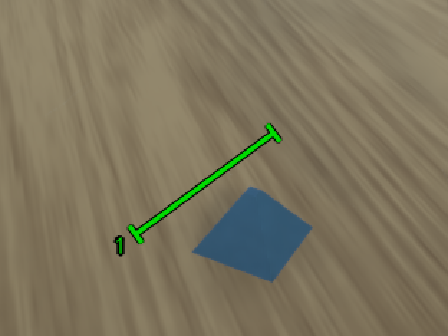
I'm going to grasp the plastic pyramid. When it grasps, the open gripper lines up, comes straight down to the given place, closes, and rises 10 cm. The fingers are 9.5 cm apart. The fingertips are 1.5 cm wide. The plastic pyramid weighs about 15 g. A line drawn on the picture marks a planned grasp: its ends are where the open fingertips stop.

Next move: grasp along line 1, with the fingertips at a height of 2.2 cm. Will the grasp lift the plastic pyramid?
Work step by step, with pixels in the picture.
Open fingertips: (135, 234) and (273, 133)
Way in: clear.
Between the pads: nothing. They close 1.1 cm to the side of it.
Answer: No.
